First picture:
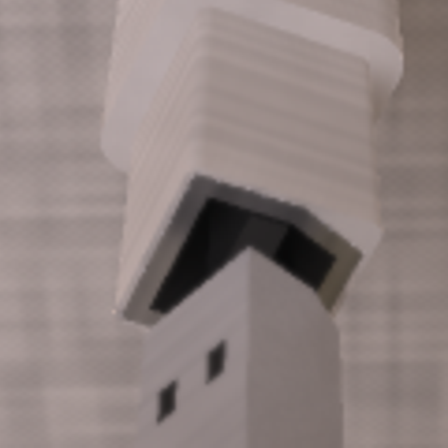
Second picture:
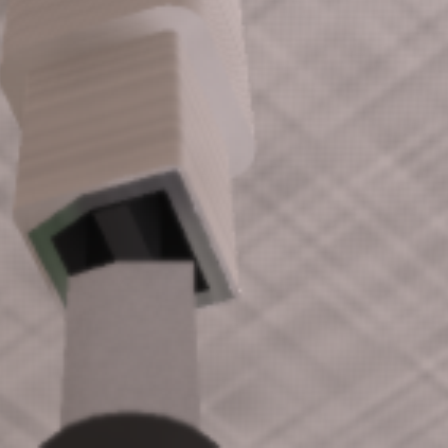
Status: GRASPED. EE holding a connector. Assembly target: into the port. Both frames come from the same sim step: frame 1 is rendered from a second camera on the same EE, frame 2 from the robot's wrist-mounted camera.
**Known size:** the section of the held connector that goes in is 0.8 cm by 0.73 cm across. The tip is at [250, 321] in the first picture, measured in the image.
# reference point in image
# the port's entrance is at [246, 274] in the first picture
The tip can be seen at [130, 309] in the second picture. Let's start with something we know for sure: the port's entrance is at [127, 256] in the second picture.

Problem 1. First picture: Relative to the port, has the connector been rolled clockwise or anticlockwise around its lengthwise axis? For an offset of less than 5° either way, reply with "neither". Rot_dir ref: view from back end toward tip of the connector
Clockwise
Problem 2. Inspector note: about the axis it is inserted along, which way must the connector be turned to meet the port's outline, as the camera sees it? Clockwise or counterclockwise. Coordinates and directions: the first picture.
counterclockwise
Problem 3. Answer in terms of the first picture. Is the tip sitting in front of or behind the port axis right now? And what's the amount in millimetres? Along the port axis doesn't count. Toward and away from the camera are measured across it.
0.6 mm in front
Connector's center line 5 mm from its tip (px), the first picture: [248, 406]
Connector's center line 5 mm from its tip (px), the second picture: [130, 380]
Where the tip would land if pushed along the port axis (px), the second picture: [130, 263]
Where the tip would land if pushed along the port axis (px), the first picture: [251, 266]
